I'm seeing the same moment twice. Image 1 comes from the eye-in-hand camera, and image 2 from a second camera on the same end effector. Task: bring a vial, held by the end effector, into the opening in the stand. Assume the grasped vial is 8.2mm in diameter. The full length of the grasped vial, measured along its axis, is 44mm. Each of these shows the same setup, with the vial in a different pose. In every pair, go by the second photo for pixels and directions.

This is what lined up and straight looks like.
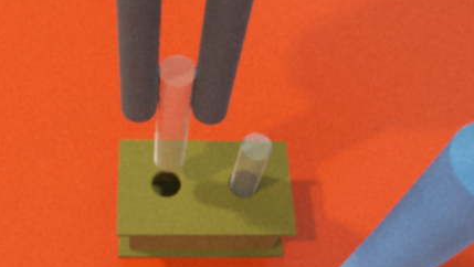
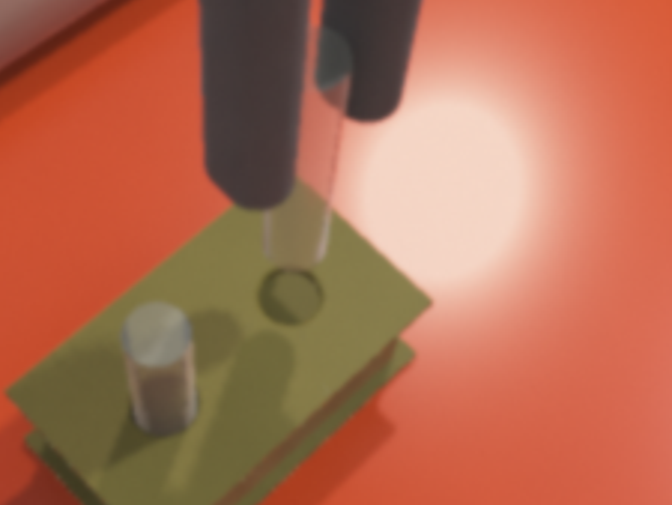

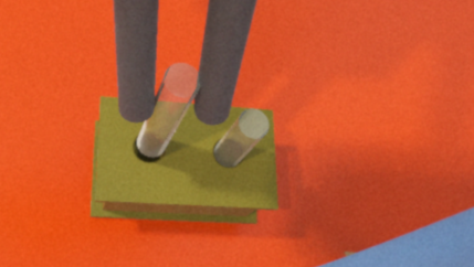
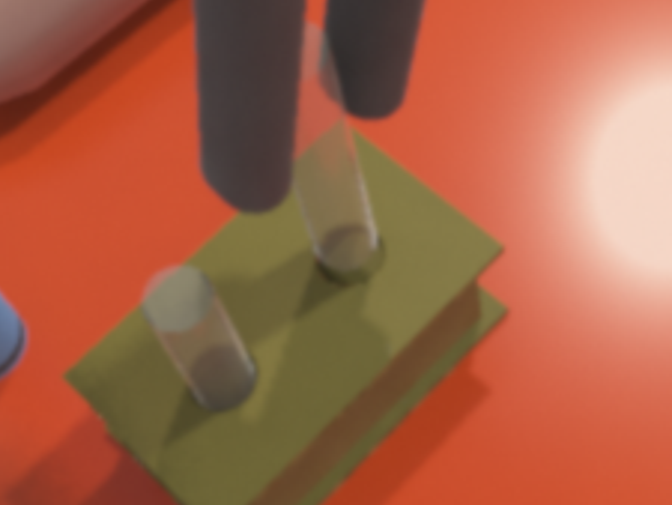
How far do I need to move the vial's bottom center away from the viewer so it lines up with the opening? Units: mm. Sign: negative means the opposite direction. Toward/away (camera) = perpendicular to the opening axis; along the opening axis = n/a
0.0
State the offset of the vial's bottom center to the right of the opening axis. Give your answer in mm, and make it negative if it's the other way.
0.0
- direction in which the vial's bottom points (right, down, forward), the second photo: [0.14, 0.50, 0.86]

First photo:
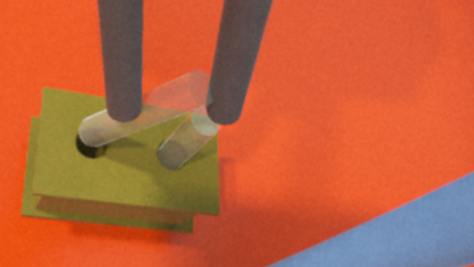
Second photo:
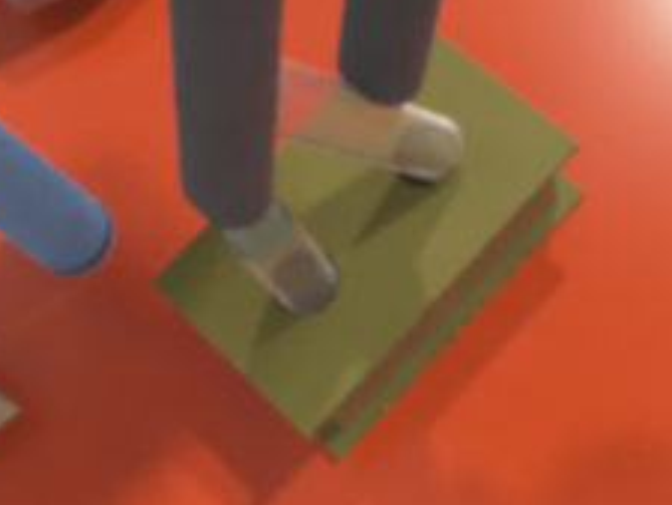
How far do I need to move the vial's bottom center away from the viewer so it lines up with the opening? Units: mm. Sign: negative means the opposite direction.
0.9
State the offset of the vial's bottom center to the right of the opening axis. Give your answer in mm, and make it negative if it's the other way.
1.9
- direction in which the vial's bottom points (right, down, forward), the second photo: [0.49, 0.11, 0.87]
